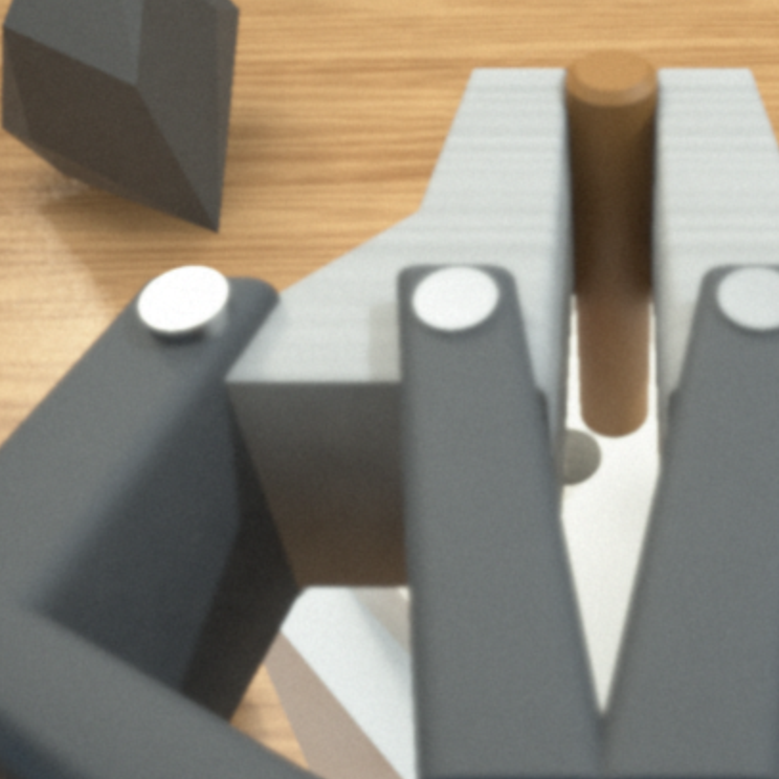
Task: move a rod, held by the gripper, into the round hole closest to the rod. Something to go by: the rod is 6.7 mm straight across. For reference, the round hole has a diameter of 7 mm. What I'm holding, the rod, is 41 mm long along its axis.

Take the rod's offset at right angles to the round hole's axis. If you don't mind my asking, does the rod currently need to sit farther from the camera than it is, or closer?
farther
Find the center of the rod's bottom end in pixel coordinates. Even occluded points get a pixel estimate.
x=614, y=414
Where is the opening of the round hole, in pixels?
x=568, y=456
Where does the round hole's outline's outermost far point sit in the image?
x=568, y=428
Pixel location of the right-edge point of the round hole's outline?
x=602, y=455
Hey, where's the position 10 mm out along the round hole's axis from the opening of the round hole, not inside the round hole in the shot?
x=565, y=393
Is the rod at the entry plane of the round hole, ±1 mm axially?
no
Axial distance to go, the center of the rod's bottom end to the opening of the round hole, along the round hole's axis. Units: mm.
8 mm
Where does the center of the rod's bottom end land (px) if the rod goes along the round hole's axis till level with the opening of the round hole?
x=614, y=462
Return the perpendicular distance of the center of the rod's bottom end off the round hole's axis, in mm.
5 mm
